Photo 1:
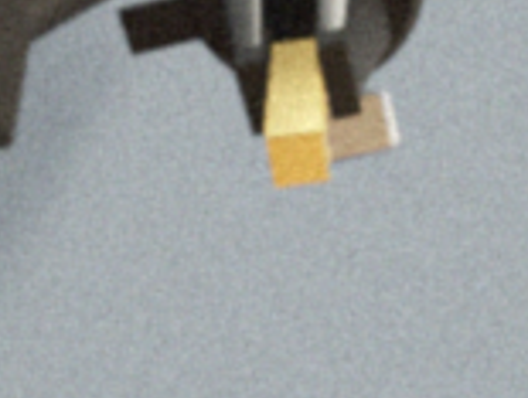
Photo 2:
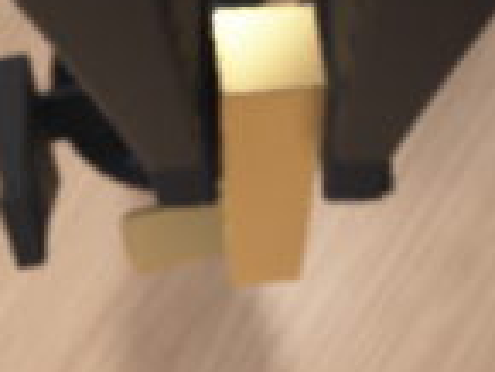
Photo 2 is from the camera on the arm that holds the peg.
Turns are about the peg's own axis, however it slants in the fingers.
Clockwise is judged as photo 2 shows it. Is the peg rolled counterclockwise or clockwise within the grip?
Counterclockwise
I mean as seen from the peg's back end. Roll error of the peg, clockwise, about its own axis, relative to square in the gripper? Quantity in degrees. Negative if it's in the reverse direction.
-5
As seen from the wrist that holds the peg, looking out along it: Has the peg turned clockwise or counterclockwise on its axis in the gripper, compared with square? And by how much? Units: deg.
5 degrees counterclockwise
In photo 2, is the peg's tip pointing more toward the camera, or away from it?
Away
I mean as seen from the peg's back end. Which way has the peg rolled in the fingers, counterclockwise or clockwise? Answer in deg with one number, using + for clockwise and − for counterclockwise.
-5
